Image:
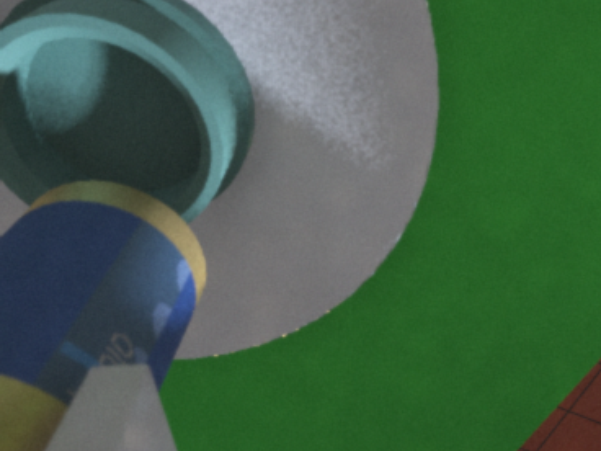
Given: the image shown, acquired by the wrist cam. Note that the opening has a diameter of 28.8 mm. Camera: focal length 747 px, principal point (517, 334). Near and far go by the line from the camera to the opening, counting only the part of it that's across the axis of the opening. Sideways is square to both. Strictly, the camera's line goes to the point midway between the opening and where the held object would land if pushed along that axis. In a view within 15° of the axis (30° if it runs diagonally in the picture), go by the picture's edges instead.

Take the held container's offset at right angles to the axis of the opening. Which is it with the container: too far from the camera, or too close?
Too far from the camera, 11.6 mm.
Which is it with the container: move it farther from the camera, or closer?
Move it closer to the camera, 11.6 mm.
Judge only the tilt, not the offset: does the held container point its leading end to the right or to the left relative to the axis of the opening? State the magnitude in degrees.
Right, 1°
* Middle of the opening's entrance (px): (100, 137)
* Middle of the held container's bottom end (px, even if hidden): (119, 254)
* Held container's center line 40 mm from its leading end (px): (9, 421)
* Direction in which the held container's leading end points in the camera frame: [-0.11, -0.58, 0.81]
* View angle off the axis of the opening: 30°
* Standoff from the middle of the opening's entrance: 7.4 mm
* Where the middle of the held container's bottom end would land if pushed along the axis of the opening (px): (133, 232)
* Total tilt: 1°
